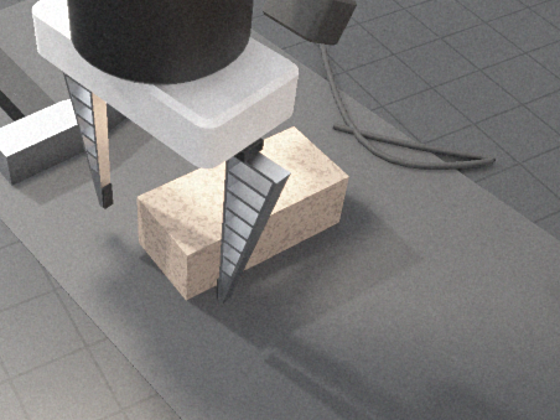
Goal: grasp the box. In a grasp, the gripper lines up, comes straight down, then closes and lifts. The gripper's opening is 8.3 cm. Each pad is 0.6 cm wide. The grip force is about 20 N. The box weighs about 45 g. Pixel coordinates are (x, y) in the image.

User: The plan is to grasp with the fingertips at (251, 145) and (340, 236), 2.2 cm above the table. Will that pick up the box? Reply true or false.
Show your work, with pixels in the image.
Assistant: Way in: clear.
The fingers overlap it by 1.4 cm from their tips.
Width at the pads: 4.7 cm
Once gripped, the pads press on it head-on.
Weight: about 45 g
Center of mass: (242, 210), 3.1 cm horizontally from the middle of where it's gripped
The pads can hold that.
Answer: true
